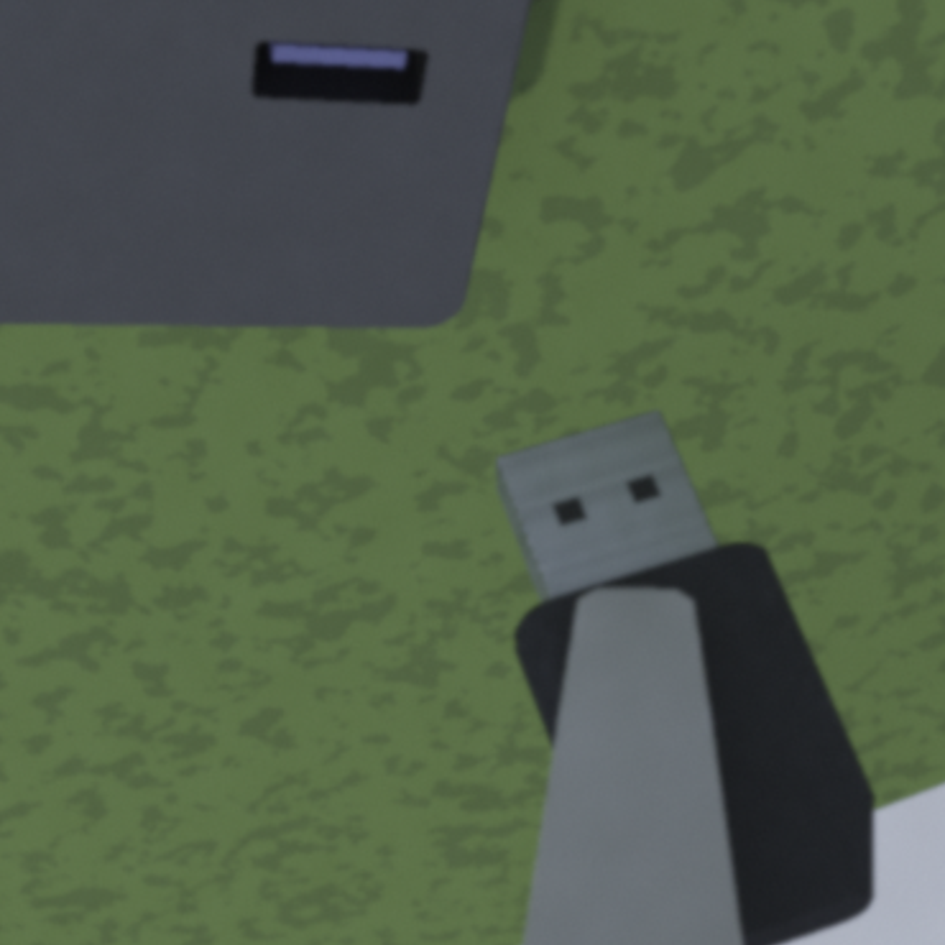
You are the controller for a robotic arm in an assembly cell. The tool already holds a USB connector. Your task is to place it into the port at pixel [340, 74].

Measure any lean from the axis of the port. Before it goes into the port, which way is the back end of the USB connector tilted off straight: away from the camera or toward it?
The back end is tilted 8.5° away from the camera.
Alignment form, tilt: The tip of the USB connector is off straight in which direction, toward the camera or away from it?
The tip is off straight by 8.5° toward the camera.
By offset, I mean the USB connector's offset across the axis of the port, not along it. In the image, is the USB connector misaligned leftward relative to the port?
No
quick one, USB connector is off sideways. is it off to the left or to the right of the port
to the right
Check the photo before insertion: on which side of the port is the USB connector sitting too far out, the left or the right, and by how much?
The right, 10.6 mm
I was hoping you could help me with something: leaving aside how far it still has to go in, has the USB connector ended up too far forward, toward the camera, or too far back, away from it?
back
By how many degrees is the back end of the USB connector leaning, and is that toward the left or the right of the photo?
7.9°, toward the right.
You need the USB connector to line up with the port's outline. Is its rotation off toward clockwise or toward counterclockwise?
It's off toward counterclockwise.
